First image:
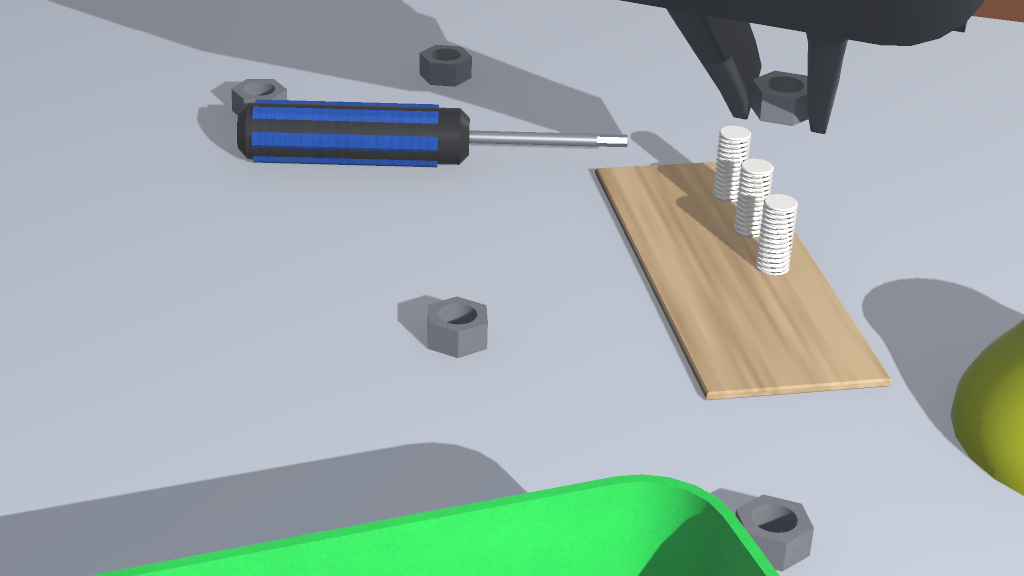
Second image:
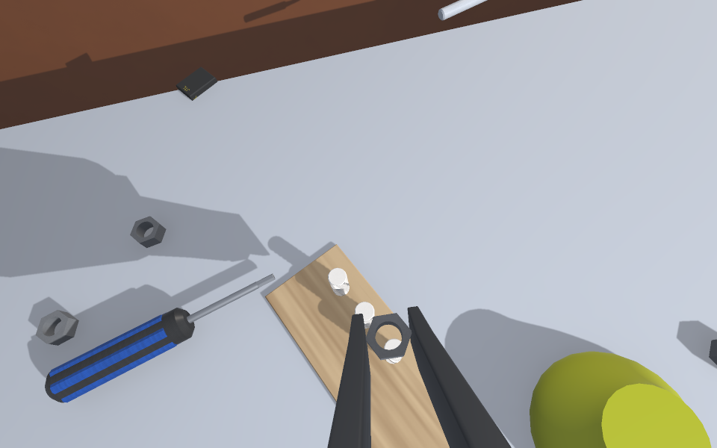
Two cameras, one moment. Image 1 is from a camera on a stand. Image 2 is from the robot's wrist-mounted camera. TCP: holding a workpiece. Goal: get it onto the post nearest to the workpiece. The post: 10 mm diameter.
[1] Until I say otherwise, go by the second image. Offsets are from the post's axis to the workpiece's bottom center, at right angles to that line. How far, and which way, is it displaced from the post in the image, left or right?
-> 3.3 mm left

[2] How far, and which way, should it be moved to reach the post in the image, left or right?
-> 3.3 mm right

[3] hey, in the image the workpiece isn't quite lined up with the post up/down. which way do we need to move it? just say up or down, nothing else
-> down
